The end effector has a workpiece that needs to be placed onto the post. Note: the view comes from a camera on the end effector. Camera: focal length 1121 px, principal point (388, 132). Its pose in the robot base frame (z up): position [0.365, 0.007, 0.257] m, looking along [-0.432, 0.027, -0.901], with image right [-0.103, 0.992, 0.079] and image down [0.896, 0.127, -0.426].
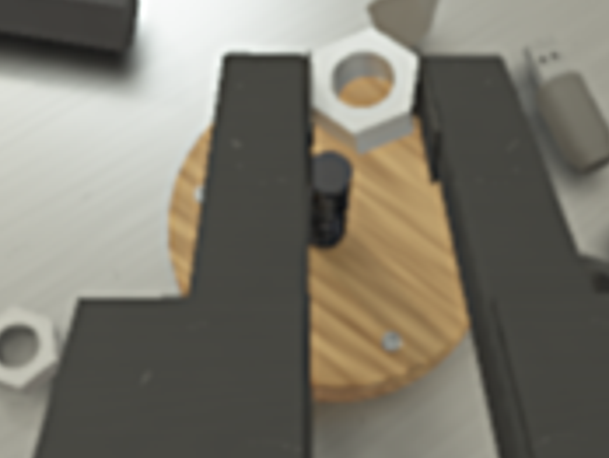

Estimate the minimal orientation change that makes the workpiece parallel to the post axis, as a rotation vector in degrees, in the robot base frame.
[-10, -1, 0]
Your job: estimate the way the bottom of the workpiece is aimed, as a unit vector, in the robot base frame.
[-0.01, 0.17, -0.99]
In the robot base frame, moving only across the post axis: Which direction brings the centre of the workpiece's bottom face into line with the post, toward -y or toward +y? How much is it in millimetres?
5.9 mm -y
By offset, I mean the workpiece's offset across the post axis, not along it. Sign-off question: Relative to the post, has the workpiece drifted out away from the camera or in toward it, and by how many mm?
In toward the camera, 6.6 mm
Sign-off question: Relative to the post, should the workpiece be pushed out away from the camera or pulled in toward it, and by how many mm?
Out away from the camera, 6.6 mm
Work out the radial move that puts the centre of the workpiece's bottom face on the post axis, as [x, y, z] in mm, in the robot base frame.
[-6.4, -5.9, 0.0]
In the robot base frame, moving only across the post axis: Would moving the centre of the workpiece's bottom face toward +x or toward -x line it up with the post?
-x
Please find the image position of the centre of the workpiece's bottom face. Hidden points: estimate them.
(368, 103)
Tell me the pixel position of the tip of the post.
(329, 171)
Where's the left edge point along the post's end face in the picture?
(305, 168)
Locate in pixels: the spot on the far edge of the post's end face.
(331, 149)
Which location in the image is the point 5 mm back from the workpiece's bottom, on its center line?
(365, 89)
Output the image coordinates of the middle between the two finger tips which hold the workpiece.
(363, 75)
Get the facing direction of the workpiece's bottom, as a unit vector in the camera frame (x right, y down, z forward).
[0.09, 0.43, 0.90]
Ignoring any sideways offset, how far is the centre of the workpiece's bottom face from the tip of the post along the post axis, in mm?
44.4 mm
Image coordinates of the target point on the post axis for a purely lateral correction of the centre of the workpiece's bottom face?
(337, 64)
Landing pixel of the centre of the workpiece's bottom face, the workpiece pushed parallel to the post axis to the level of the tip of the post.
(354, 204)
